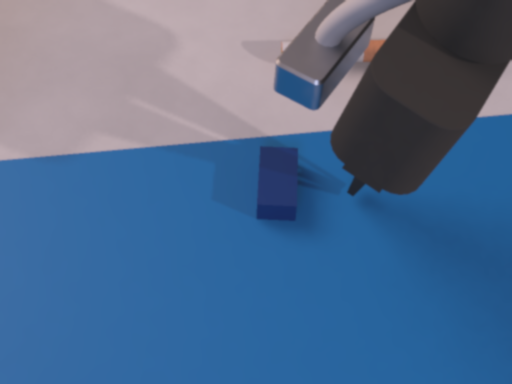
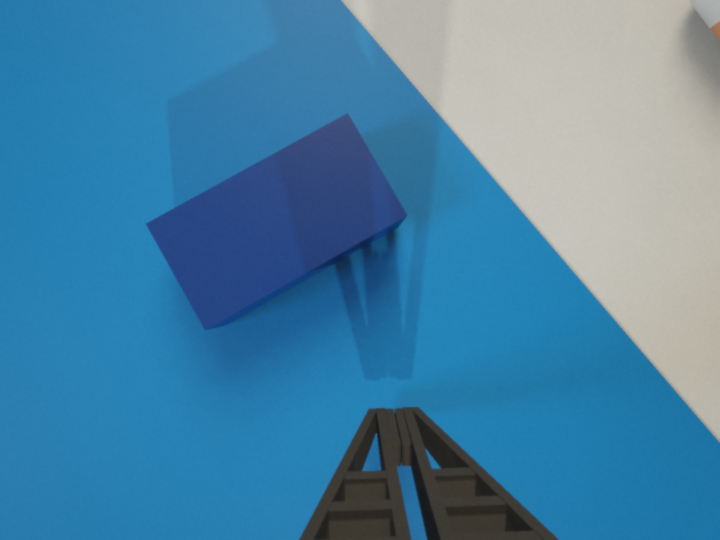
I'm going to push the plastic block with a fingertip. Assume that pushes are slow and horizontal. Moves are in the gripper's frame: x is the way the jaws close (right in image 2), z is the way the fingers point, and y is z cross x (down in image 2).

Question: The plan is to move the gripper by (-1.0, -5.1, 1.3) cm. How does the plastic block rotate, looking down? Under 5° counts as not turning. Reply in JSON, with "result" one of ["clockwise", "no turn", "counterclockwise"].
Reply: {"result": "counterclockwise"}
